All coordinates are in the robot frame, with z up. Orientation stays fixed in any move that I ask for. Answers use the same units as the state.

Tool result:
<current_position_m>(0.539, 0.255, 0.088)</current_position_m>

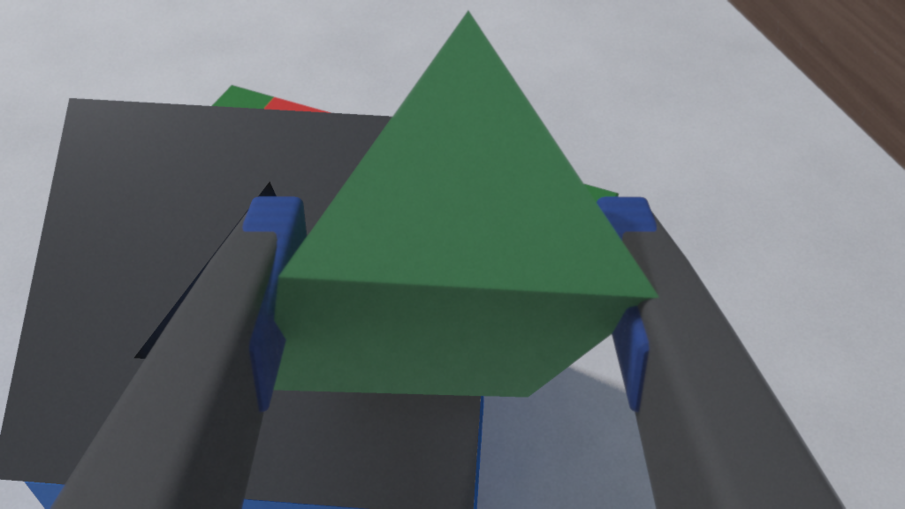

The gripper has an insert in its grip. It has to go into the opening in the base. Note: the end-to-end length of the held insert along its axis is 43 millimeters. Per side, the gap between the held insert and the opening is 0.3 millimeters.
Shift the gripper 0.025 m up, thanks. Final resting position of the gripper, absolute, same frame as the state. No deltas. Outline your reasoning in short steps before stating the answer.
Now at (0.539, 0.255, 0.088)
Move by (0.000, 0.000, 0.025)
x: 0.539 + 0.000 = 0.539
y: 0.255 + 0.000 = 0.255
z: 0.088 + 0.025 = 0.113
So: (0.539, 0.255, 0.113)
